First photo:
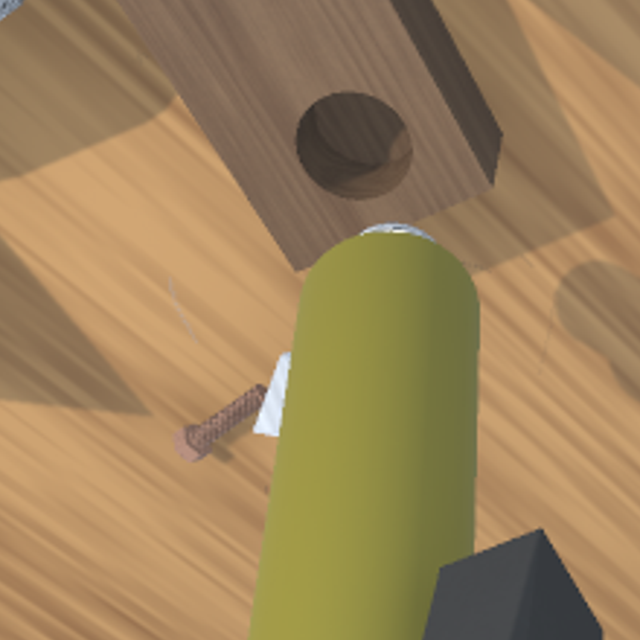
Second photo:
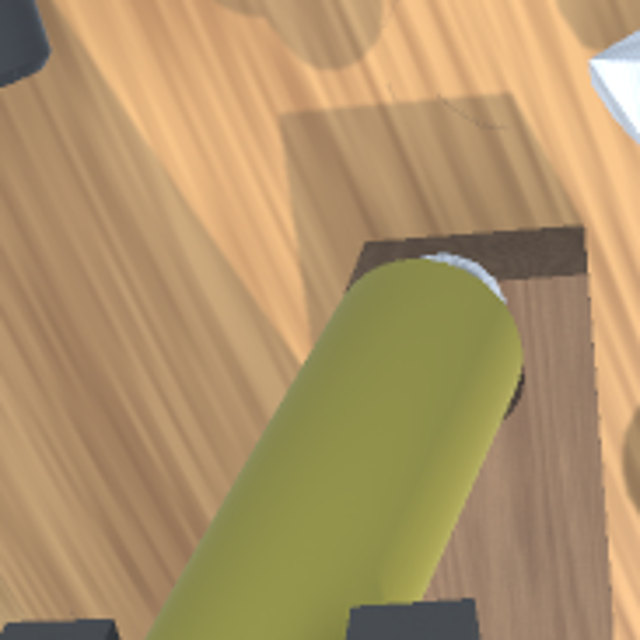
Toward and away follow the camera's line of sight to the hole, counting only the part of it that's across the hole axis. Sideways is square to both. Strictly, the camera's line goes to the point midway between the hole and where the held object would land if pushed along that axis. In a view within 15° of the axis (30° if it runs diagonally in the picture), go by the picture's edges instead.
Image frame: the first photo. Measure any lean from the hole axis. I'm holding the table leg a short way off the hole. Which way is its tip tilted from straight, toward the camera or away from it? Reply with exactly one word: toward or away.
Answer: away

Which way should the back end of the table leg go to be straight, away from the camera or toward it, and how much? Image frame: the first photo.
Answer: Away from the camera, 6 degrees.

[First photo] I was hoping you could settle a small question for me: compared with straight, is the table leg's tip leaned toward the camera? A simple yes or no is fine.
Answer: No

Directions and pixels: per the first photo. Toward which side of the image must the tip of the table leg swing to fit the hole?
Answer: Right

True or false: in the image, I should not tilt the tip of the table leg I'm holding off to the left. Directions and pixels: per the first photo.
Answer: True

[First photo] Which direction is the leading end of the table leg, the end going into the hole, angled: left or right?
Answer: left

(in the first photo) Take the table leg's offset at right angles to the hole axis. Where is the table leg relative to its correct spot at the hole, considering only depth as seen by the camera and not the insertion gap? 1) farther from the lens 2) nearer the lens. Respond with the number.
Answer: 1

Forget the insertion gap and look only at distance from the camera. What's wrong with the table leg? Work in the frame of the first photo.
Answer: Too far from the camera.

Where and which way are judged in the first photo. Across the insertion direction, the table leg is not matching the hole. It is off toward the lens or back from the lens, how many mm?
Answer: Back from the lens, 11 mm.

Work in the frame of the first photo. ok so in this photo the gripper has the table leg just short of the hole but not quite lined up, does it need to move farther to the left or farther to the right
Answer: farther to the left
